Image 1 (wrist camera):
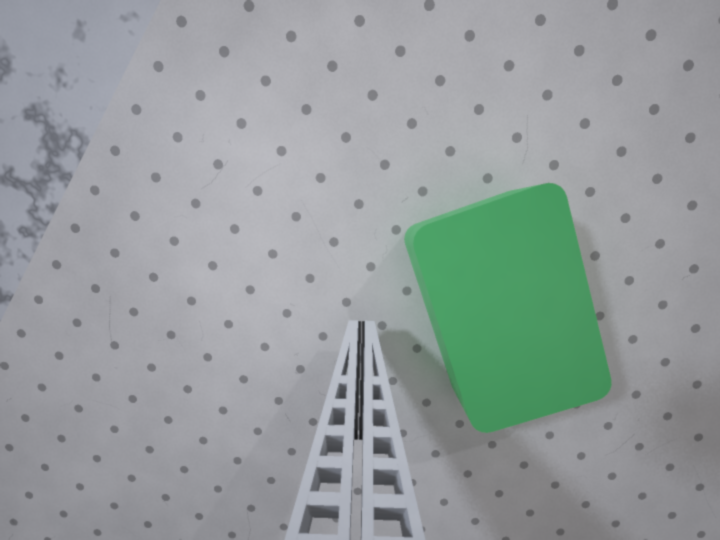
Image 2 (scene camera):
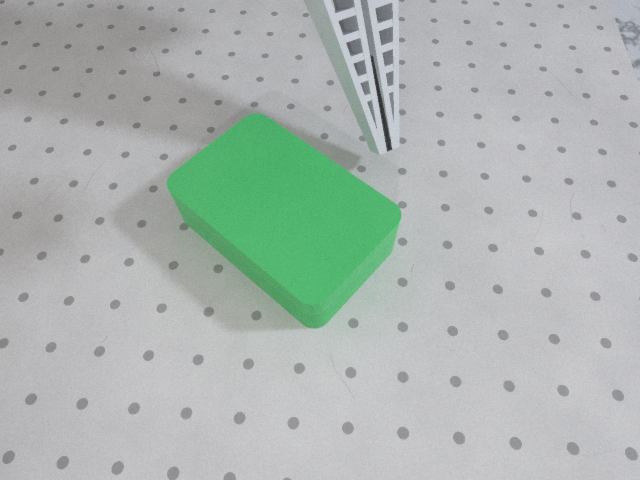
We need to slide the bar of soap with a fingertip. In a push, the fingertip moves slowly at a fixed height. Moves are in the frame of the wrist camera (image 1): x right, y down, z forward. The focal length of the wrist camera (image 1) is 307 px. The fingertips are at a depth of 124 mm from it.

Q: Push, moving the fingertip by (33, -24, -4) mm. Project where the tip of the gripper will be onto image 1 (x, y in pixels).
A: (446, 269)

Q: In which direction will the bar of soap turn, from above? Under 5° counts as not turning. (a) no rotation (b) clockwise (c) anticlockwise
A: b

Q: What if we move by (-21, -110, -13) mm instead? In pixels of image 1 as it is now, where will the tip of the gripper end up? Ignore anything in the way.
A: (302, 30)

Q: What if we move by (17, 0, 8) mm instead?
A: (400, 323)
